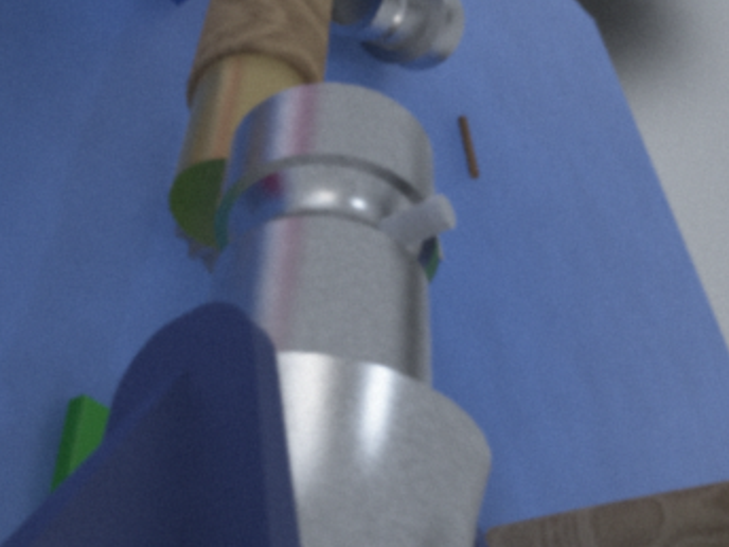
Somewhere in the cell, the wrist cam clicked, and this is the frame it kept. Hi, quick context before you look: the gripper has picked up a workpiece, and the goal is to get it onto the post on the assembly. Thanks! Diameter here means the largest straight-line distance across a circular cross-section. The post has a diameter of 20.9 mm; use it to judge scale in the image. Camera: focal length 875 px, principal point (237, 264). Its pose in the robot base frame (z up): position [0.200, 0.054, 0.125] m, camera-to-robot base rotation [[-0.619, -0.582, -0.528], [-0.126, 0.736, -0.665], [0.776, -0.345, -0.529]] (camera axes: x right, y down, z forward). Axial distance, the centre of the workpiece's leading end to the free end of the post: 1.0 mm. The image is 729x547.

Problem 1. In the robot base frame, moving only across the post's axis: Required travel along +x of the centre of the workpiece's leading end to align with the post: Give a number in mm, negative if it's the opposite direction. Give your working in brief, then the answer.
Move right ≈ -13.6 mm, along [-0.67, 0.00, 0.74]
Move to the far side ≈ 12.2 mm, along [-0.74, 0.00, -0.67]
x: -13.6 × -0.67 + 12.2 × -0.74 = 0.1 mm
So: 0.1
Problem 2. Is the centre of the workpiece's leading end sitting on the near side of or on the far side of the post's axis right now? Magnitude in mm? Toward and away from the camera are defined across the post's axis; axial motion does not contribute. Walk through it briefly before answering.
Leading end at (329, 165), post at (233, 208)
Gap along the axis ≈ 1.0 mm
Pushed straight on, it lands at (329, 161)
Its miss has a component of 59.0 px to the near side
Scale that way ≈ 4.82 px/mm
Offset = 59.0 / 4.82 = 12.2 mm
So: 12.2 mm to the near side
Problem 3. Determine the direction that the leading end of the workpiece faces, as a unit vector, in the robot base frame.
[0.00, -1.00, 0.00]
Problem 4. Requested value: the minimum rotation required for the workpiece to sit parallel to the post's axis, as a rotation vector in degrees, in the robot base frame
[0, 0, 0]
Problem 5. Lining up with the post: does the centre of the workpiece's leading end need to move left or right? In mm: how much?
13.6 mm left
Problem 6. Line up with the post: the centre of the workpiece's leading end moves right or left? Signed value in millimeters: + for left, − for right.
13.6
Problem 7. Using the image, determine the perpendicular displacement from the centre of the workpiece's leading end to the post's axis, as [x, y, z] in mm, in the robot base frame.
[0.1, 0.0, -18.3]
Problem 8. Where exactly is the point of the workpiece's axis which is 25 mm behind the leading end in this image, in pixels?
(318, 295)
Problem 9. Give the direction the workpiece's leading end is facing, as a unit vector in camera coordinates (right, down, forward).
[0.13, -0.74, 0.66]
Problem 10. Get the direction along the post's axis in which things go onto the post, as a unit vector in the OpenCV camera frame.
[0.13, -0.74, 0.66]
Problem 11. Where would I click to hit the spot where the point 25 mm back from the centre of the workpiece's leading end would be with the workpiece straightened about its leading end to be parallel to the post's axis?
(318, 295)
